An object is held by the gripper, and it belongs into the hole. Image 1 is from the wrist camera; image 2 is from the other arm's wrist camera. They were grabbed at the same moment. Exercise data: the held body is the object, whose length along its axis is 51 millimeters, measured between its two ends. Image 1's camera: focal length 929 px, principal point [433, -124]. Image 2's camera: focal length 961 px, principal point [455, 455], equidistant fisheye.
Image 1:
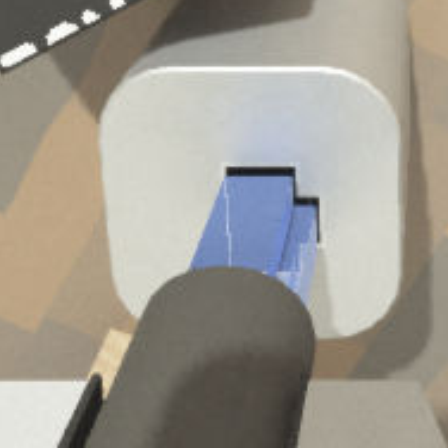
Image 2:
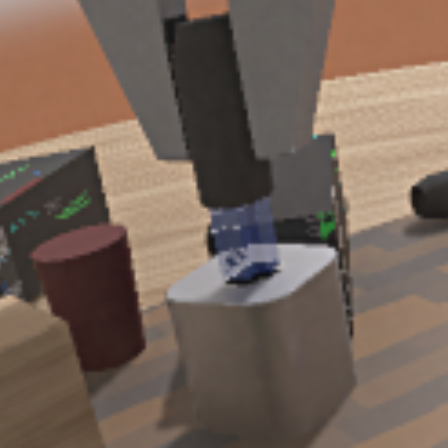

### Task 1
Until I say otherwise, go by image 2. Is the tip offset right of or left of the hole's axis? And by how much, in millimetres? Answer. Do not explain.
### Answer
0.0 mm
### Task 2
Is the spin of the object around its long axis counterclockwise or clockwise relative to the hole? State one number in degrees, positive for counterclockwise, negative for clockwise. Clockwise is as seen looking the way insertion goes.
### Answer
0
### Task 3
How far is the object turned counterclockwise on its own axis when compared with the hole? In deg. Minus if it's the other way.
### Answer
0
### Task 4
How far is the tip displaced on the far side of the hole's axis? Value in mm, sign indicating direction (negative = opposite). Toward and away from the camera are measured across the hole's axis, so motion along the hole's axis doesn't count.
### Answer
0.0
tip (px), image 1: [261, 227]
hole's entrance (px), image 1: [263, 219]
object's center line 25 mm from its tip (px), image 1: [200, 435]
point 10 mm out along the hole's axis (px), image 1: [243, 286]
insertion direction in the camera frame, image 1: [0.00, -0.25, 0.97]
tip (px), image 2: [251, 267]
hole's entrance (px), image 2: [252, 273]
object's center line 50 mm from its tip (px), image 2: [206, 25]
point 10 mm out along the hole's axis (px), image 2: [243, 227]
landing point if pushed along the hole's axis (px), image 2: [252, 273]
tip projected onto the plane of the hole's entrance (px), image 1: [263, 219]
